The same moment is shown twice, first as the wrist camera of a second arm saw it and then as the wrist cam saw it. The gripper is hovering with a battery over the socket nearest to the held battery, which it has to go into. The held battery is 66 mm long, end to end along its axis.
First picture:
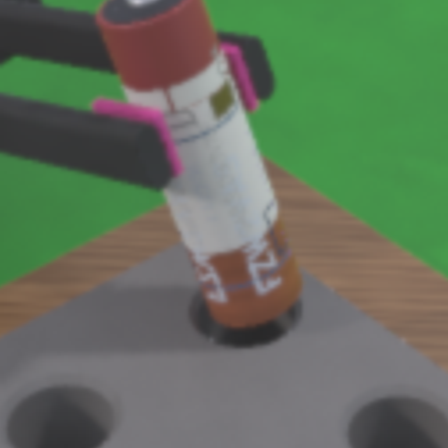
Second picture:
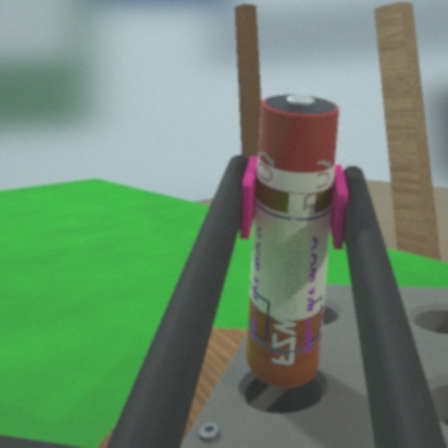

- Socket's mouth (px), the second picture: (283, 385)
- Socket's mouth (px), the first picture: (245, 309)
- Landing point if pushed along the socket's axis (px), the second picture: (283, 378)
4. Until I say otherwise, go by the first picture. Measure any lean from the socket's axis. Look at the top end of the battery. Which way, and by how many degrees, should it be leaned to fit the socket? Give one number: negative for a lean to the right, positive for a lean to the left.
-17°
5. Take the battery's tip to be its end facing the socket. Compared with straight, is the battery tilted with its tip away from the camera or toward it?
It's tilted with its tip toward the camera.
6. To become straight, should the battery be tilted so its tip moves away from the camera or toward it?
It should be tilted so its tip moves away from the camera.
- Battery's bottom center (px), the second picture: (282, 357)
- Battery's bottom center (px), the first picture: (257, 295)
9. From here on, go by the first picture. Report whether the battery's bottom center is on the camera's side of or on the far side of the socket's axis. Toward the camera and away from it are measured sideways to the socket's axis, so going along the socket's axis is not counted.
Camera's side
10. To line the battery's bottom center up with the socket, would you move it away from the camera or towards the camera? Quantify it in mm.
Away, 1.9 mm
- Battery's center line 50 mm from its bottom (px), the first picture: (173, 72)
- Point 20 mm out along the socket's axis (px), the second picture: (278, 296)
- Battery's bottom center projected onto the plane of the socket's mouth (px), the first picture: (257, 315)
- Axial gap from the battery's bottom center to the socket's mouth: 4.7 mm
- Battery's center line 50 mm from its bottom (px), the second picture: (296, 164)
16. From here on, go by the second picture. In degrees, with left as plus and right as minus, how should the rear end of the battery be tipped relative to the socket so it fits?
+7°
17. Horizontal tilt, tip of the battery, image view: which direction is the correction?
Right
